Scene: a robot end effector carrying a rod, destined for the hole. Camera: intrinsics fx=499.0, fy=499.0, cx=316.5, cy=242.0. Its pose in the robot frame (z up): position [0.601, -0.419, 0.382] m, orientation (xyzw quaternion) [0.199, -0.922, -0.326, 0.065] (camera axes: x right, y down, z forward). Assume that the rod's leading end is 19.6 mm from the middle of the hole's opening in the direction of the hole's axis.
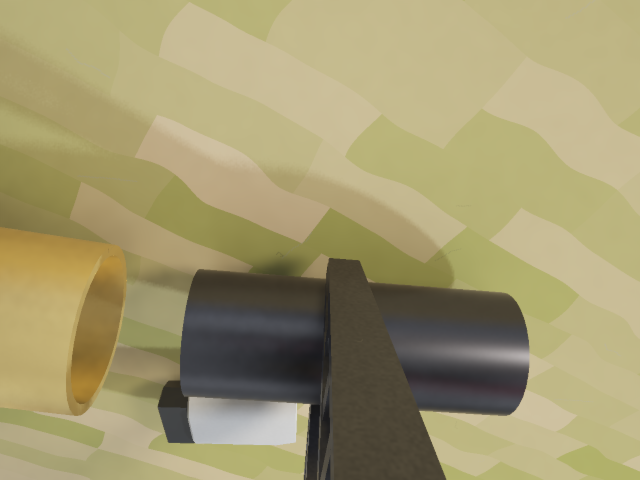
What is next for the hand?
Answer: Tilt the rod's rear end 3.8° toward the bottom of the picture and 4.0° further from the camera, pivoting on its tip. Move the rod 0.002 m toward the bottom of the picture and 0.001 m nearer to the camera. Then slide it straight in.
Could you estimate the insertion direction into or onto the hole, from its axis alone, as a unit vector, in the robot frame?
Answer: [0.98, 0.22, 0.00]
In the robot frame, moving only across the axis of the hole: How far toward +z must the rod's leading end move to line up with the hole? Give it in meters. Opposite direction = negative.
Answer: 0.002
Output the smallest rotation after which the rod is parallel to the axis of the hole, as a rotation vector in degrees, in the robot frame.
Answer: [0, 0, -6]
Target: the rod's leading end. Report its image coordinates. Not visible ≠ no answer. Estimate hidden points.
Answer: (194, 331)
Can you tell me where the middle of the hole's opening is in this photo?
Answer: (100, 327)
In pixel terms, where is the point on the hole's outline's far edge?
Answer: (118, 329)
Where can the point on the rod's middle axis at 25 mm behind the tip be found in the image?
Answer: (304, 339)
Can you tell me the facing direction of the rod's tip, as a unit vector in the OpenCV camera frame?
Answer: [-0.99, -0.08, -0.06]
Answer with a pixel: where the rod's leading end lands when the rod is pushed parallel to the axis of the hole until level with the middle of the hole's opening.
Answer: (104, 319)
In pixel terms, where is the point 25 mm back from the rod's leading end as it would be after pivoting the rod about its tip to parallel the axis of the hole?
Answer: (303, 346)
